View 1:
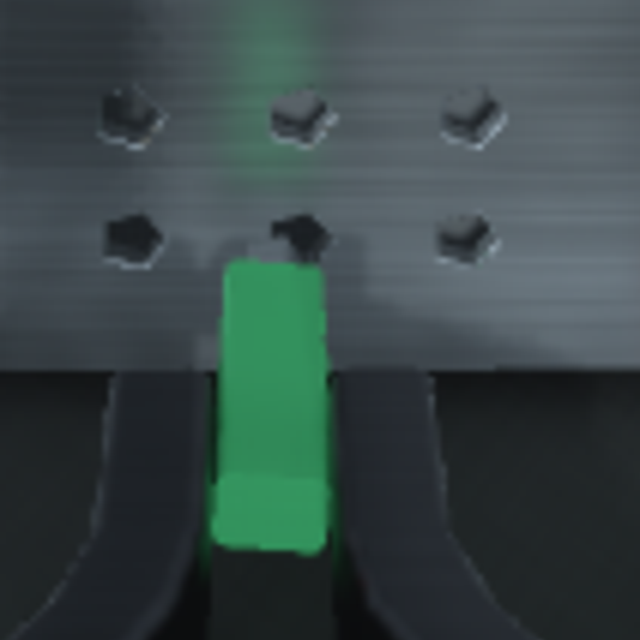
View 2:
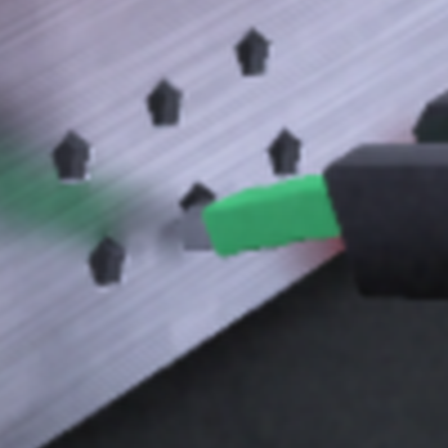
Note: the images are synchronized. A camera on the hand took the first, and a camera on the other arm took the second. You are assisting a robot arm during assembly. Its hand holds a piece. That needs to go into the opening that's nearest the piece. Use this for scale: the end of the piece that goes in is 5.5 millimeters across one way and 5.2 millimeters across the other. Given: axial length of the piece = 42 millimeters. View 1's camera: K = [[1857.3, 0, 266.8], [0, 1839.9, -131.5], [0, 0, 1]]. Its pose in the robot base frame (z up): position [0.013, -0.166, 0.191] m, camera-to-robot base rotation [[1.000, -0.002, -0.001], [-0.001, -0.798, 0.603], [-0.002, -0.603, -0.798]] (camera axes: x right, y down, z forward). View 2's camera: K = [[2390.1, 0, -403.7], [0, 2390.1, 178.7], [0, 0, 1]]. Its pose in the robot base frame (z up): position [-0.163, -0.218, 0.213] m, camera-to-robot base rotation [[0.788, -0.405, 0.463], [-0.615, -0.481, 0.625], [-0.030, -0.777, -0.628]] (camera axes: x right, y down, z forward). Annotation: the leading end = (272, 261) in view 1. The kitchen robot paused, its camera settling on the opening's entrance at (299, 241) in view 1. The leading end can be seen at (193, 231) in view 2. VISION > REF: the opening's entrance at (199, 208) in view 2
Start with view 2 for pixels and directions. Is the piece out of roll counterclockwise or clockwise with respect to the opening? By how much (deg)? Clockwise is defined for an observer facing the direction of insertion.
clockwise, 5 deg

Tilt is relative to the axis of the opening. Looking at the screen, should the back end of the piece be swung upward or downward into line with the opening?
downward

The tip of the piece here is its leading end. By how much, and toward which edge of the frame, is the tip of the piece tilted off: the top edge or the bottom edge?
9° toward the bottom edge

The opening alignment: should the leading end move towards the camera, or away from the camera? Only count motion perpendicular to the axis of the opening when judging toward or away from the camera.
away

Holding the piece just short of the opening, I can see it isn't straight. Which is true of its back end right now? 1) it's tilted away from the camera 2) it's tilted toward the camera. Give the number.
2

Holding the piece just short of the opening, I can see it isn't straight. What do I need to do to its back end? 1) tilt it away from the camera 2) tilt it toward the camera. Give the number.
1

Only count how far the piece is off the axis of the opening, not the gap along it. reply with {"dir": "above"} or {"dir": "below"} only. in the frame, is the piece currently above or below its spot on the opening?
{"dir": "below"}

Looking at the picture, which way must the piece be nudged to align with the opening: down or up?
Up

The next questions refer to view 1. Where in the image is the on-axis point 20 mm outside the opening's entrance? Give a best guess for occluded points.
(303, 376)

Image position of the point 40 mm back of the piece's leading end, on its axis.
(271, 494)

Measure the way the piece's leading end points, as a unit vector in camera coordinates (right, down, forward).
[0.01, -0.20, 0.98]

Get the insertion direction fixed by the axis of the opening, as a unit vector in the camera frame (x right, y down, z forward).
[0.00, -0.36, 0.93]

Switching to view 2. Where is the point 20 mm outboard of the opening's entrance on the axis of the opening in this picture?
(335, 209)

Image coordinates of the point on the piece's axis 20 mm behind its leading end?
(317, 205)

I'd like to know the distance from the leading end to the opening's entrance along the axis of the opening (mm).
0.6 mm

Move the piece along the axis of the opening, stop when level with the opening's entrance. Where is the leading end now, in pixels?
(190, 231)

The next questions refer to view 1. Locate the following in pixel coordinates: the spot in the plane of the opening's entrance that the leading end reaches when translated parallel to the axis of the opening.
(272, 258)

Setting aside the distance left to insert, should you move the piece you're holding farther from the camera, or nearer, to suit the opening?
Nearer

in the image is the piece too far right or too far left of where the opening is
too far left

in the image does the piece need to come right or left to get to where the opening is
right
